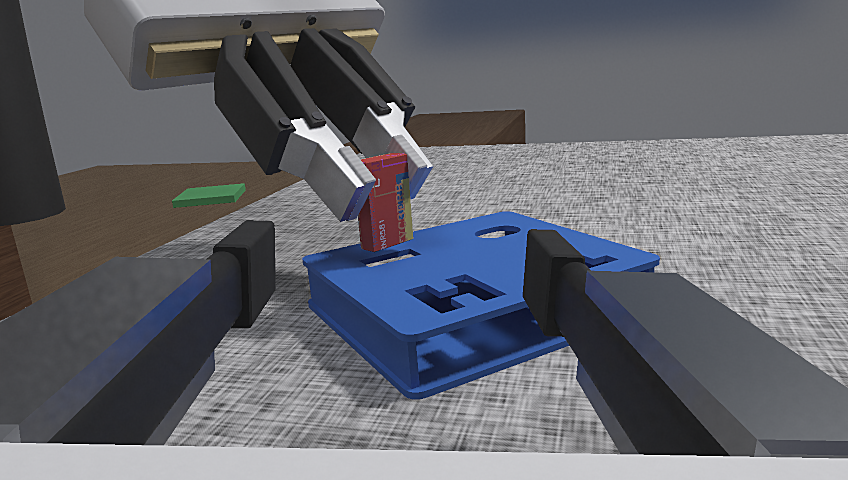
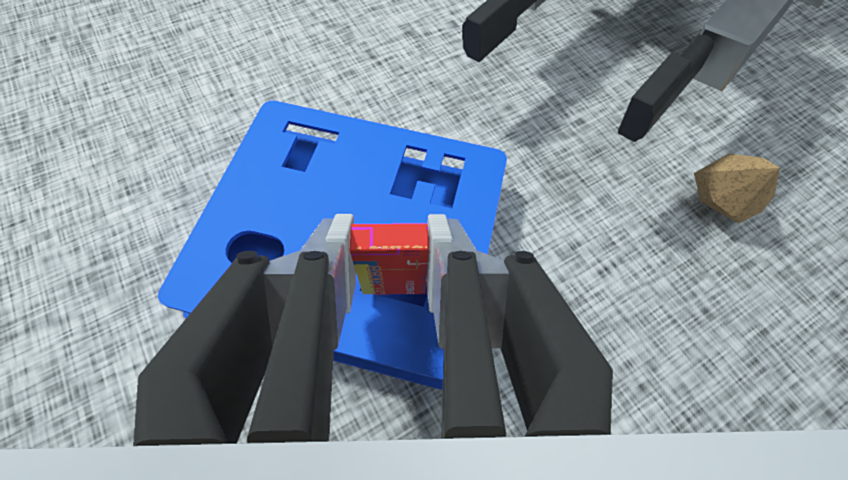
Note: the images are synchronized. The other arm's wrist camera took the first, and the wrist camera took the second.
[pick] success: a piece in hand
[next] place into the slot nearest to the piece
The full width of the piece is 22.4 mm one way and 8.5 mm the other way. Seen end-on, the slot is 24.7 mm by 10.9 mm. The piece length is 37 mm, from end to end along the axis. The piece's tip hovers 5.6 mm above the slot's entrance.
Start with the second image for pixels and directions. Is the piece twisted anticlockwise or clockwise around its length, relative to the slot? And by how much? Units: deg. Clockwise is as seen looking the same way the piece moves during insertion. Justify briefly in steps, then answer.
Across its tip, its midline runs from (363, 283) to (425, 282)
Matched to the slot, that would run from (364, 276) to (424, 290)
So it's rolled about 16° anticlockwise
Answer: 16° anticlockwise
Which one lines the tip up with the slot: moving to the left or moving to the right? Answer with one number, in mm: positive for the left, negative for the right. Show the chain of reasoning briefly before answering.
Tip at (394, 283), slot at (395, 285)
Gap along the axis ≈ 5.6 mm
Pushed straight in, it lands at (394, 288)
Its miss has a component of 1.0 px to the left
Scale that way ≈ 2.68 px/mm
Offset = 1.0 / 2.68 = 0.4 mm
Answer: -0.4
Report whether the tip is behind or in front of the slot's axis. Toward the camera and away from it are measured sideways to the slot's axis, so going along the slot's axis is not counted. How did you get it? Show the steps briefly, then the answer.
The second image: tip at (394, 283), slot at (395, 285)
The first image: tip at (387, 244), slot at (390, 257)
Let g be the gap along the axis, d the offset away from the second image's camera, and s the offset to the right in the second image
s ≈ -0.4 mm
In the second image it looks 0.8 mm out along the axis: 0.36 g + 0.93 d = 0.8
In the first image it looks 5.8 mm out along the axis: 0.95 g - 0.22 d - 0.22 s = 5.8
Solving: g = 5.7 mm, d = -1.3 mm
Answer: in front
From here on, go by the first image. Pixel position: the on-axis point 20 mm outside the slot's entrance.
(386, 212)
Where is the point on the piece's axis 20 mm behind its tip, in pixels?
(383, 198)
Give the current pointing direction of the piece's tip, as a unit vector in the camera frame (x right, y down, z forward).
[0.07, 0.96, 0.28]
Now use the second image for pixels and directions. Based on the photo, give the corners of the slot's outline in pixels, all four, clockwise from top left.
(368, 264), (430, 280), (423, 306), (359, 290)
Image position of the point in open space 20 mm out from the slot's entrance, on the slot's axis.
(393, 263)
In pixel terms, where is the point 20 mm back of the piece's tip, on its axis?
(391, 260)
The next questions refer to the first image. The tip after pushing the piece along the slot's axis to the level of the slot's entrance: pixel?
(388, 256)
